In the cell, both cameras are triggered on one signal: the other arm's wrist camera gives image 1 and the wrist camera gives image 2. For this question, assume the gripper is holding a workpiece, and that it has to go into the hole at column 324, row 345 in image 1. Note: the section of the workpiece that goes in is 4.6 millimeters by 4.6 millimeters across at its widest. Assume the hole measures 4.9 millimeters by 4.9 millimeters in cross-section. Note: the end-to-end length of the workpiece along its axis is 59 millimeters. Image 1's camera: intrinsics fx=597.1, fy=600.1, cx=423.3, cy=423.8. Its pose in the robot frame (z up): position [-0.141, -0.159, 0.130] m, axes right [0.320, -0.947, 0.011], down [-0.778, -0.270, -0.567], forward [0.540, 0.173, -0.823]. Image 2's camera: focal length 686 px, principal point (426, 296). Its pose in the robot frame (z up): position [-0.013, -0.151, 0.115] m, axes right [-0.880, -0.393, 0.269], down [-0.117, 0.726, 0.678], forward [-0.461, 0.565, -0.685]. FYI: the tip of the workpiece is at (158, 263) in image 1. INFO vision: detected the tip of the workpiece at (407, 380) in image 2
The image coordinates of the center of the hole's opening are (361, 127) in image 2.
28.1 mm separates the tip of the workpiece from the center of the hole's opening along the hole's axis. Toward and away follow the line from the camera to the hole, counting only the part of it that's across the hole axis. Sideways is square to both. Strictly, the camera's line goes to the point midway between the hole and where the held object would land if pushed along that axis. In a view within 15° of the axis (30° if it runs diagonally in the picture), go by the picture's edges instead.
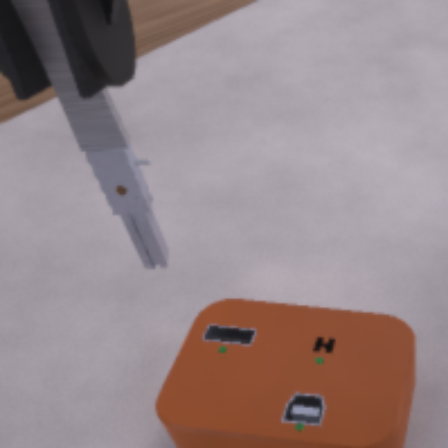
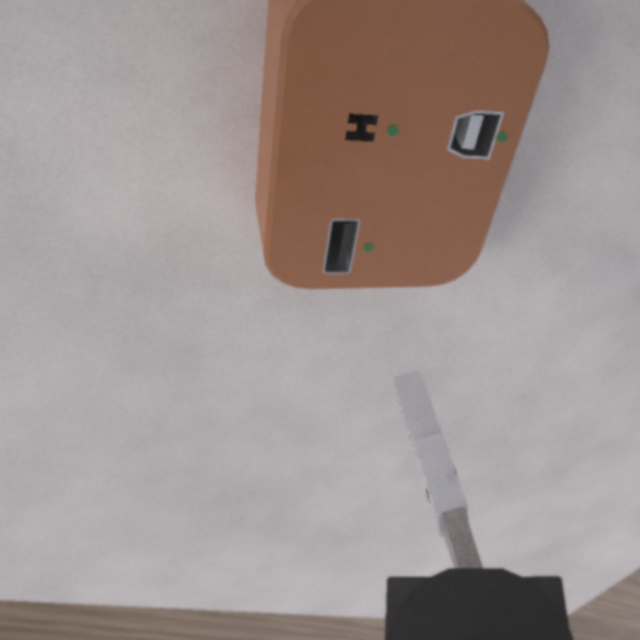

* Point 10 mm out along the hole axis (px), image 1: (319, 316)
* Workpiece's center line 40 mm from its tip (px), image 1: (67, 59)
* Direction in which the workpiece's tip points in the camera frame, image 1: [-0.01, 0.57, 0.82]
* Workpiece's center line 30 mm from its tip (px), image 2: (462, 548)
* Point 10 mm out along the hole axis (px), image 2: (375, 161)
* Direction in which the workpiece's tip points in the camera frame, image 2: [-0.27, -0.68, 0.68]
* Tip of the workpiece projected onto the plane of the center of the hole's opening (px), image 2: (370, 270)
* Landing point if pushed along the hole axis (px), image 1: (198, 352)

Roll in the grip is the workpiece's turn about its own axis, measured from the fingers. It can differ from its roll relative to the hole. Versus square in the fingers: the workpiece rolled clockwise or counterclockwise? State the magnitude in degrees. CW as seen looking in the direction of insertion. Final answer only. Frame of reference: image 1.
Counterclockwise, 5°

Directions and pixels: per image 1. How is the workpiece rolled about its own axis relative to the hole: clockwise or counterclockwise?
Counterclockwise

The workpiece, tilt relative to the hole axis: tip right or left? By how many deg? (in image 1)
0°
